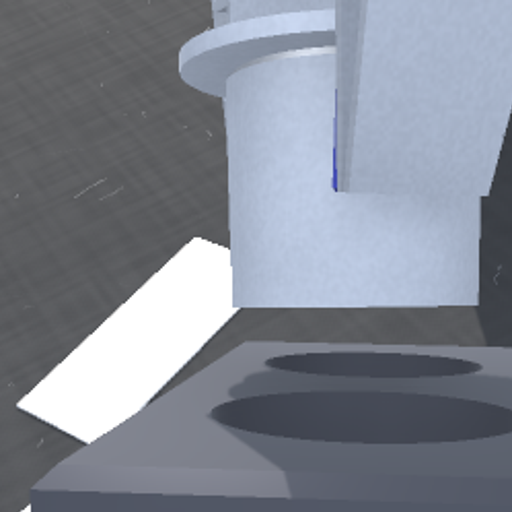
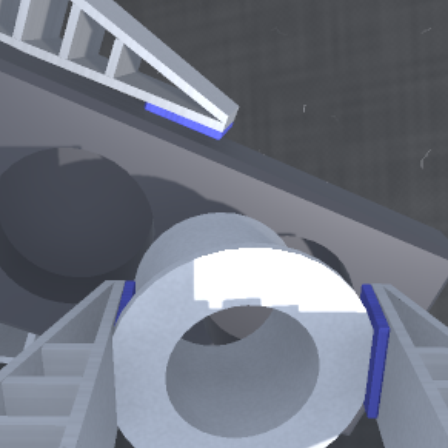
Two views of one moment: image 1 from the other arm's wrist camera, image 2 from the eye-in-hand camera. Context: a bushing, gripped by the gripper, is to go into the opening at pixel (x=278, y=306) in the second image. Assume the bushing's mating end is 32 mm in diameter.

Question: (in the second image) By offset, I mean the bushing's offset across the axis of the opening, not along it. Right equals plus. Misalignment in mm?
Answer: -11.3 mm
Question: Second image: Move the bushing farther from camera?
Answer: Yes
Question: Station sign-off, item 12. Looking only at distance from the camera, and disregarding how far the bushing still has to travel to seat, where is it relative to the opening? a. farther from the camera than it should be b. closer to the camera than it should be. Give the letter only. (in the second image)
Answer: b
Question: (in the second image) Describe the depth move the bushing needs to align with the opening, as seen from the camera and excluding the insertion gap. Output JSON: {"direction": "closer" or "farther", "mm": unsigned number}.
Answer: {"direction": "farther", "mm": 12.2}
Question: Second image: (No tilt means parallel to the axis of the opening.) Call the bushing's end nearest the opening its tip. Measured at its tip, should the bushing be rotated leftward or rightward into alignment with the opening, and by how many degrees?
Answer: Rightward, 3.3°
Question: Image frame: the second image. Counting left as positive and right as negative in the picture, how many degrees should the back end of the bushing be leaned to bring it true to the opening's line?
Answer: 3.3°
